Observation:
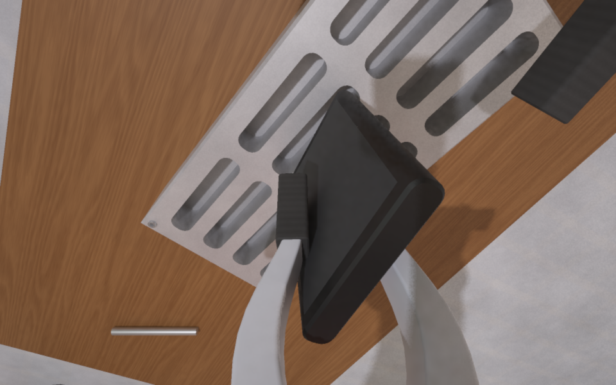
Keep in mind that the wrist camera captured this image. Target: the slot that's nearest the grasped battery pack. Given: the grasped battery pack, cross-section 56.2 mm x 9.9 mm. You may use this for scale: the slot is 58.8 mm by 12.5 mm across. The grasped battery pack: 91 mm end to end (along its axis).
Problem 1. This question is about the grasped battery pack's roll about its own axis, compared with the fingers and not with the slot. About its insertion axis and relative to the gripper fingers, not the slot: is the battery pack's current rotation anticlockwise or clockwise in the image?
clockwise

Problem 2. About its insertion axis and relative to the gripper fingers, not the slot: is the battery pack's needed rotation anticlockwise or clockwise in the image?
anticlockwise

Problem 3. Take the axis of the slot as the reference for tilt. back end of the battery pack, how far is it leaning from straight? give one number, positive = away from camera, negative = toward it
-3°

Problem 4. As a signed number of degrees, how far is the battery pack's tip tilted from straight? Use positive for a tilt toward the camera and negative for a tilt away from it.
-3°

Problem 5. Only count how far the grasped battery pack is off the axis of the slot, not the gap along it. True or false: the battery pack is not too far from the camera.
False

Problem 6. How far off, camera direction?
2.2 mm too far from the camera.

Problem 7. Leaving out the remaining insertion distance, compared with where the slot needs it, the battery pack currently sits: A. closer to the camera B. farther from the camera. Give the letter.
B

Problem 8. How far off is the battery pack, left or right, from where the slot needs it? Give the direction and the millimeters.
2.5 mm right

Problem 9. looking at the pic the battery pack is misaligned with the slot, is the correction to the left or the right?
to the left

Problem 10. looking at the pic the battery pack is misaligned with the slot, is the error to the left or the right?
to the right

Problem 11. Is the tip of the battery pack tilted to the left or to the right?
The tip is tilted to the left.

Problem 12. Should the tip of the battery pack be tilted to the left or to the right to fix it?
The tip should be tilted to the right.

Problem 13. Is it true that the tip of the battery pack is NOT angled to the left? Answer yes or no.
no

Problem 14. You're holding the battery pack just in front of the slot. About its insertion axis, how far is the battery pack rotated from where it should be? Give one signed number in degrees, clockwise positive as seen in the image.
-13°

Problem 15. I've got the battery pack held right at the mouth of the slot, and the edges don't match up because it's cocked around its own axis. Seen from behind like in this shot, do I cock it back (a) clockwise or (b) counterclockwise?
a

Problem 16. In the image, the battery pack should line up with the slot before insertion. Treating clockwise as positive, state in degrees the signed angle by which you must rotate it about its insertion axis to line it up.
+13°
